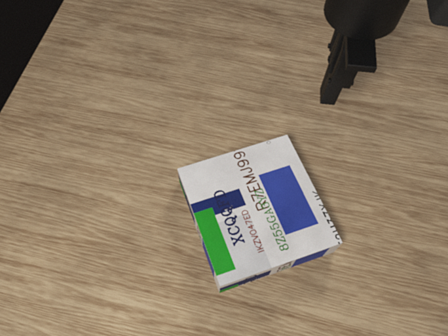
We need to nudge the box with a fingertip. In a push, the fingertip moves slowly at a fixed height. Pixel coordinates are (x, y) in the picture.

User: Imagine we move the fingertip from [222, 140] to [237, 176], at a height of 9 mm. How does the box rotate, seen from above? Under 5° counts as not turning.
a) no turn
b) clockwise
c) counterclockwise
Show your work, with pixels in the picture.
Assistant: In the picture, it goes mostly down.
The center of mass is at [254, 210].
The push's line passes through the center of mass.
Pushing down, through the center of mass, slides it with almost no turn.
Answer: a
